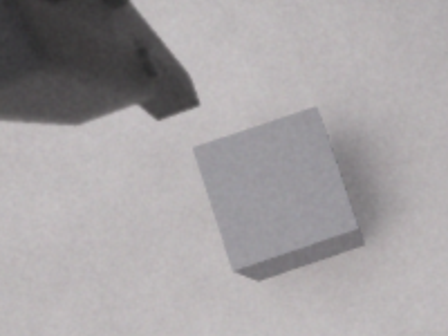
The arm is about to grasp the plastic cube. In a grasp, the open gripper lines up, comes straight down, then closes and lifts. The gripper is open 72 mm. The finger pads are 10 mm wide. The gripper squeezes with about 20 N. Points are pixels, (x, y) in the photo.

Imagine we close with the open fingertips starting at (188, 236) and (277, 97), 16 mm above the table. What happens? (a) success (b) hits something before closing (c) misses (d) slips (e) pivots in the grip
d
